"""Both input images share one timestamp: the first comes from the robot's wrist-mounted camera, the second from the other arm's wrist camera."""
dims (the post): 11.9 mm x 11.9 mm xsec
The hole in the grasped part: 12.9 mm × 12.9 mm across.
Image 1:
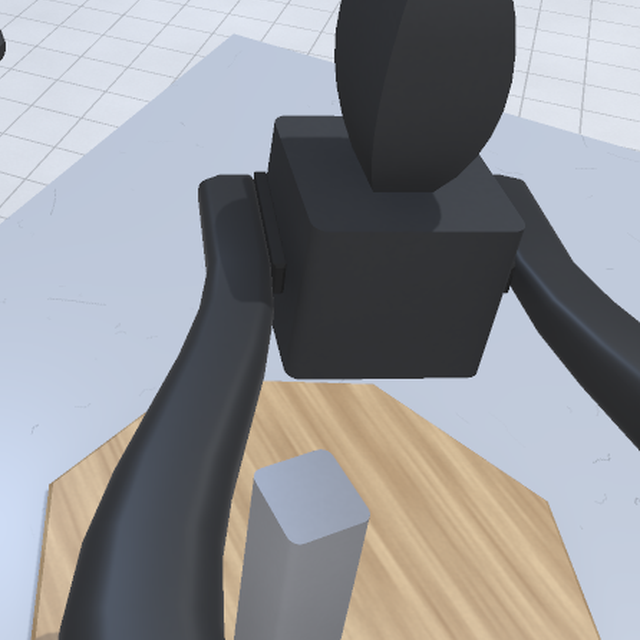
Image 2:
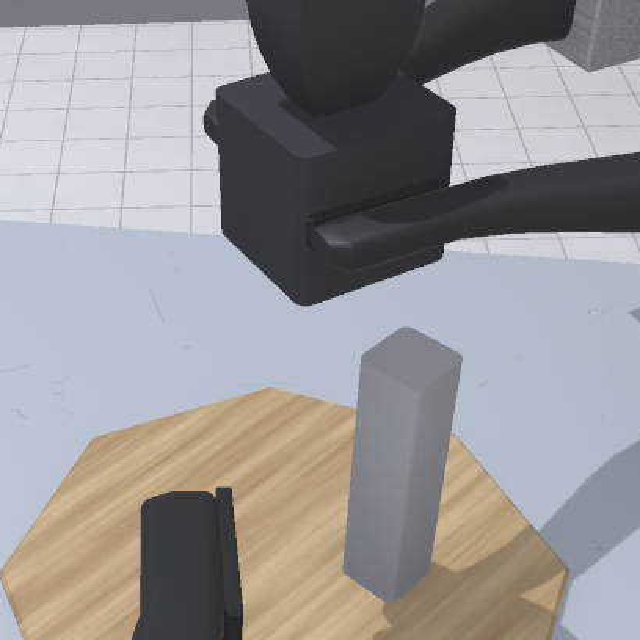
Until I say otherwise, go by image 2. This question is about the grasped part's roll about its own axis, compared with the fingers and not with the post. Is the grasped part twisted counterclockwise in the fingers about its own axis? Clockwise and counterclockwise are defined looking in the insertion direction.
Yes
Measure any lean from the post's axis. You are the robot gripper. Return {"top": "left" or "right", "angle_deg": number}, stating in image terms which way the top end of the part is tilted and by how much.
{"top": "left", "angle_deg": 1.9}
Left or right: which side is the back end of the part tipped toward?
Left
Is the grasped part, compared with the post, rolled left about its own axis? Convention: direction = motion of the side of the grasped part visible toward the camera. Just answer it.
Yes
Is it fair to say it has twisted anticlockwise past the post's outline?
No
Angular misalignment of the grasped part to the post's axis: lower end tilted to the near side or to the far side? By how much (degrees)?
Near side, 1.2°
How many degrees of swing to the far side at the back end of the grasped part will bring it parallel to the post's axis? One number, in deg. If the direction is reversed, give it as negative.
-1.2
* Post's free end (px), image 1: (310, 494)
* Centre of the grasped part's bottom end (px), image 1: (358, 311)
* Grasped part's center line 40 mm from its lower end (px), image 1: (421, 37)
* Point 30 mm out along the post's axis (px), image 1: (340, 329)
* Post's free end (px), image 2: (411, 357)
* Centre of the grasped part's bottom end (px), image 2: (329, 244)
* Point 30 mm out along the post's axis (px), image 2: (432, 189)
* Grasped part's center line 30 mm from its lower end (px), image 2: (334, 46)
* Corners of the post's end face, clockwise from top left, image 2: (356, 358), (405, 324), (466, 356), (418, 393)
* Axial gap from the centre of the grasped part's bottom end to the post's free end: 21.0 mm
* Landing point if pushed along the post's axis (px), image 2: (322, 357)
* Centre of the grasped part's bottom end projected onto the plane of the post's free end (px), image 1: (337, 419)
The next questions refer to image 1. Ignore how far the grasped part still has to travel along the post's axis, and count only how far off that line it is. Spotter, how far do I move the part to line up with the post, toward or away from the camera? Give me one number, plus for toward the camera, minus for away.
+13.6 mm
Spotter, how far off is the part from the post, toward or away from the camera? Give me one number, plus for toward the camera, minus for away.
-13.6 mm
